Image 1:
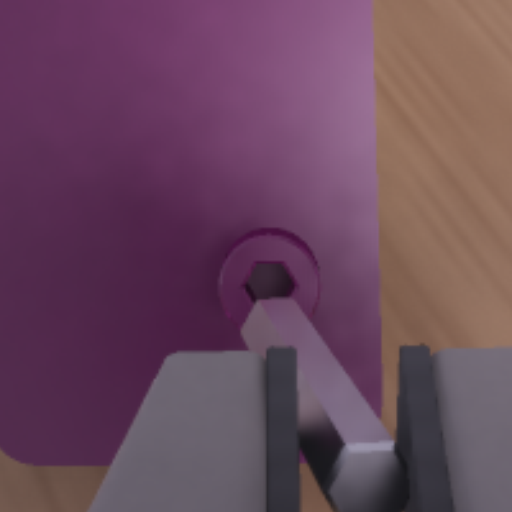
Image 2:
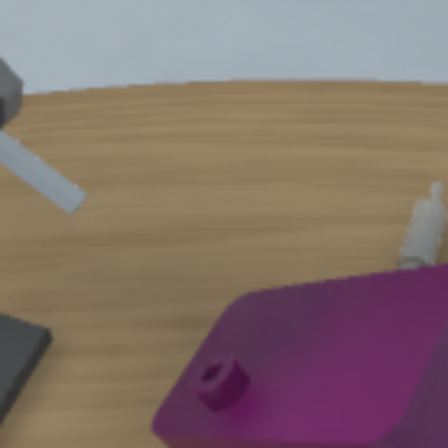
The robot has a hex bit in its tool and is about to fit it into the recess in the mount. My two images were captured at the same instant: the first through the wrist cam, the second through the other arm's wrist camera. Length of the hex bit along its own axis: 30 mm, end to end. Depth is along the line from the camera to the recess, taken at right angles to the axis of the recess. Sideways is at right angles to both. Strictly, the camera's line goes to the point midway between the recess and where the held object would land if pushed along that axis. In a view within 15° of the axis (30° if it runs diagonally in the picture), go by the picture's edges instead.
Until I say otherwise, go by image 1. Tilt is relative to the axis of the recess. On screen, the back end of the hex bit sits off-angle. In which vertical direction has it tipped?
Down
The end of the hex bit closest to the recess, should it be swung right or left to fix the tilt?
It should be swung right.
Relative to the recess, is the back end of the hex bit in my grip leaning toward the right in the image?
Yes
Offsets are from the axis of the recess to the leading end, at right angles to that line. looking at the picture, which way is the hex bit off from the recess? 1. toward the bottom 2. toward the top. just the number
2
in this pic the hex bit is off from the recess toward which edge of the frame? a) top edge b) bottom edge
a
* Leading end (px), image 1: (274, 328)
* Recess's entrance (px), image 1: (269, 287)
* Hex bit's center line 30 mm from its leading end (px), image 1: (370, 488)
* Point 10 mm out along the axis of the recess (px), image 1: (269, 303)
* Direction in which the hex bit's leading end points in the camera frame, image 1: [-0.17, 0.01, 0.99]
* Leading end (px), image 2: (78, 204)
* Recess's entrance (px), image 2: (210, 371)
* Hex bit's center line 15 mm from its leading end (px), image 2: (17, 158)
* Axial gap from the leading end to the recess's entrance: 49.7 mm
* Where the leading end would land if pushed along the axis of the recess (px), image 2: (225, 373)
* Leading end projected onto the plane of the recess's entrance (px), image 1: (275, 239)
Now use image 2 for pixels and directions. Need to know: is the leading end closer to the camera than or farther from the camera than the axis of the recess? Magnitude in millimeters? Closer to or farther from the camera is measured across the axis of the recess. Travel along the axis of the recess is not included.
Closer, 5.1 mm
